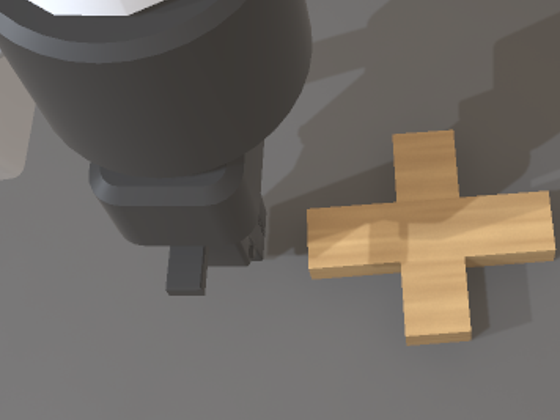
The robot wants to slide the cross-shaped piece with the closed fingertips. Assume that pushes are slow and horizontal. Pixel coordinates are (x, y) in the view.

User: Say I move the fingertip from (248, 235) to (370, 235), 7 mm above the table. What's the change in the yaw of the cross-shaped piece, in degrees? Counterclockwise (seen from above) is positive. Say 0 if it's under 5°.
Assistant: 0

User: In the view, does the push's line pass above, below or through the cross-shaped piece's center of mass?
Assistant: Through it

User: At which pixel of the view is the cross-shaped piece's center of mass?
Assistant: (430, 235)
